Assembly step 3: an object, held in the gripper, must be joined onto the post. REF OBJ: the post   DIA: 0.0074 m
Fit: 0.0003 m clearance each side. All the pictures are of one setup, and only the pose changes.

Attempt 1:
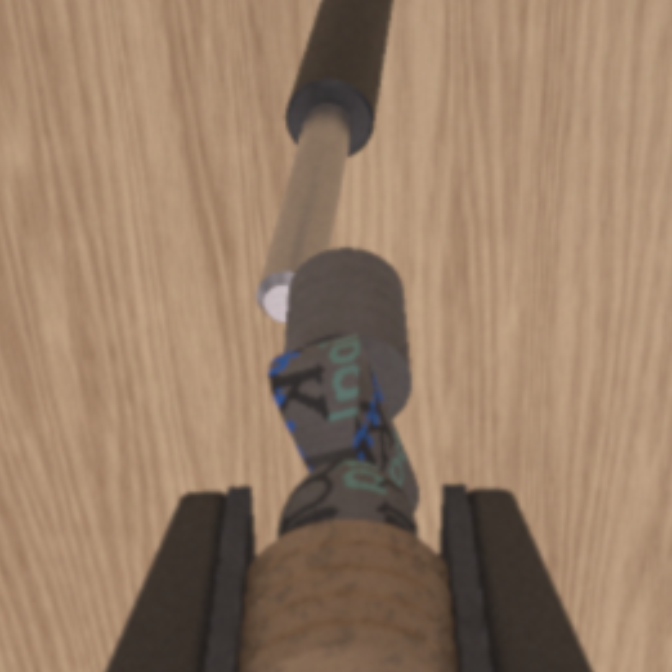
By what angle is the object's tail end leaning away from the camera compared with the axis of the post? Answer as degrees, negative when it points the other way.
-1
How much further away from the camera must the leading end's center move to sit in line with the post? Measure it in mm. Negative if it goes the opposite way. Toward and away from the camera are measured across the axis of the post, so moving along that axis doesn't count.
4.2
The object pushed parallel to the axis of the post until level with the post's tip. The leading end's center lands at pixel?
(347, 285)
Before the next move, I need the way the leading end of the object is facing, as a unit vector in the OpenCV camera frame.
[-0.02, -0.50, 0.87]

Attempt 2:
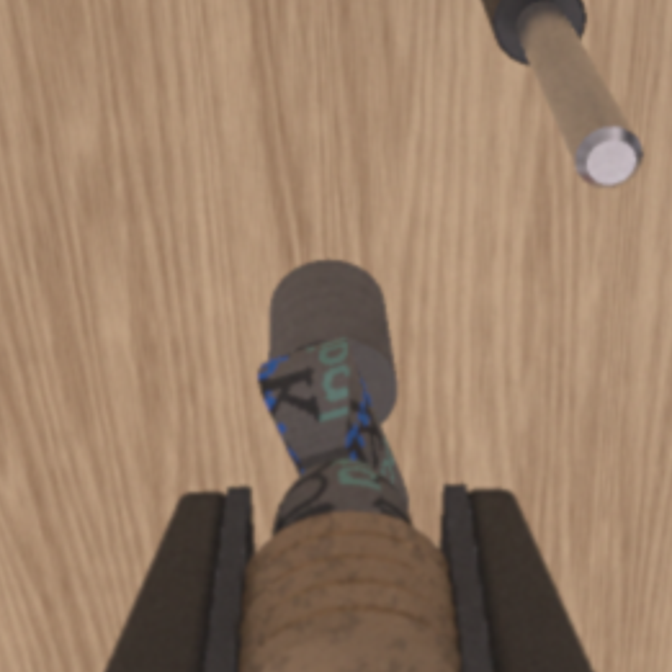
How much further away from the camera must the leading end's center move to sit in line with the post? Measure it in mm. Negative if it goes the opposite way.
-9.3
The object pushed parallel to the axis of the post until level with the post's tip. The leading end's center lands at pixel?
(327, 295)
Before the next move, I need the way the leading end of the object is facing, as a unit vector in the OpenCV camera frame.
[-0.07, -0.45, 0.89]

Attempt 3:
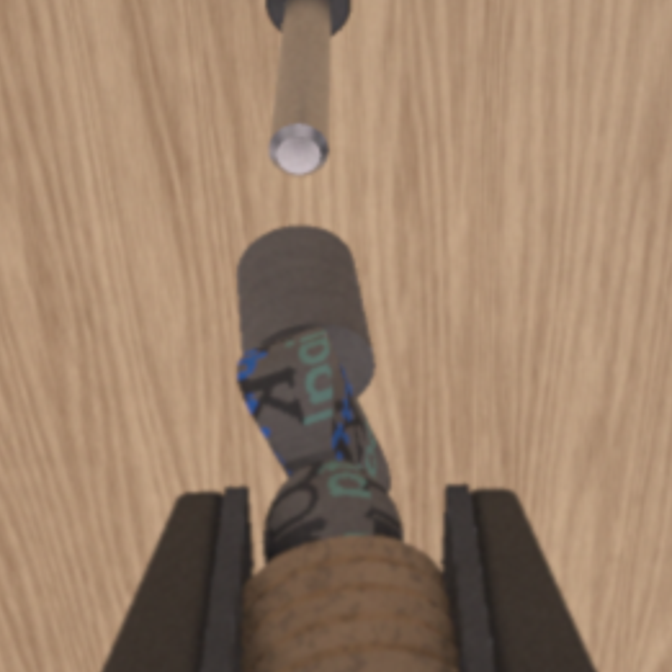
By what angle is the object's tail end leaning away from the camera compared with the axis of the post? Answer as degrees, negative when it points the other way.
3
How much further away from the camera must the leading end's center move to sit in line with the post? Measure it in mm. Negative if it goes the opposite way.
-3.8
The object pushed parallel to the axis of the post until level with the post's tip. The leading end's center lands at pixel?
(300, 182)
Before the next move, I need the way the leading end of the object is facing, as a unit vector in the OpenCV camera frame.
[-0.14, -0.59, 0.80]

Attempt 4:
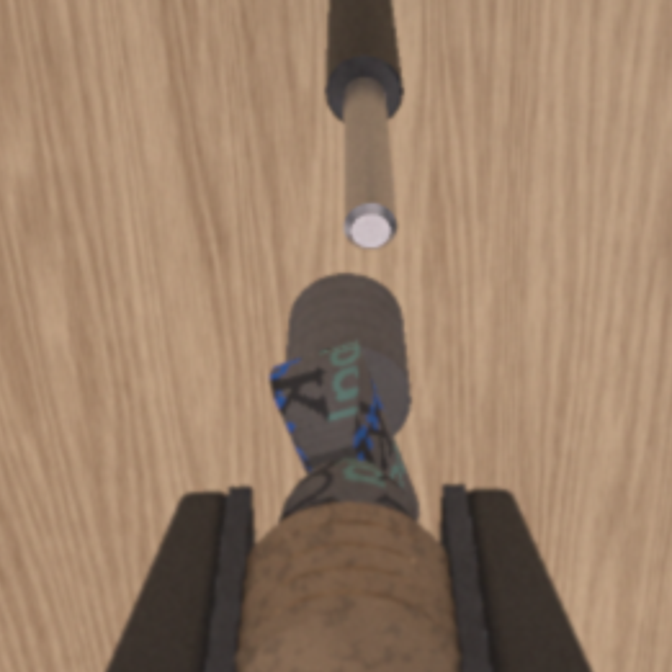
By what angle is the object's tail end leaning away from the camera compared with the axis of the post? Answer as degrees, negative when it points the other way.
-5
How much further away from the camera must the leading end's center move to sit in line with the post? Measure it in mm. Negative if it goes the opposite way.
3.7
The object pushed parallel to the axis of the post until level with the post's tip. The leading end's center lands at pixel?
(345, 207)
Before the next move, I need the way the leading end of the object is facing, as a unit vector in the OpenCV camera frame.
[-0.02, -0.40, 0.92]

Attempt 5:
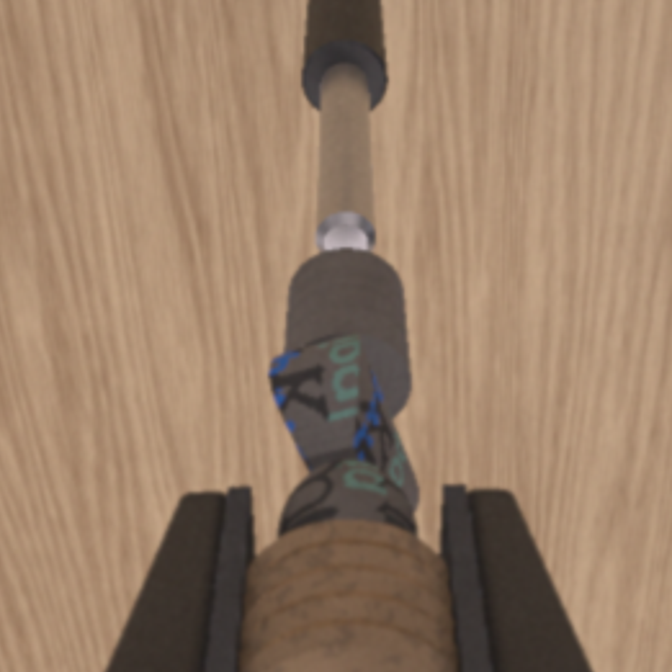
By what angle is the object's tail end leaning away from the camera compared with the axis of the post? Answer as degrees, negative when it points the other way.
0
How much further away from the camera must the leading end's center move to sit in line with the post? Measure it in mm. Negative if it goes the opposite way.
0.0
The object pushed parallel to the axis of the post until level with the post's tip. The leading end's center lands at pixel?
(345, 243)
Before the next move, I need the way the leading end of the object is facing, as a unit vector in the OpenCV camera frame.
[-0.02, -0.50, 0.87]
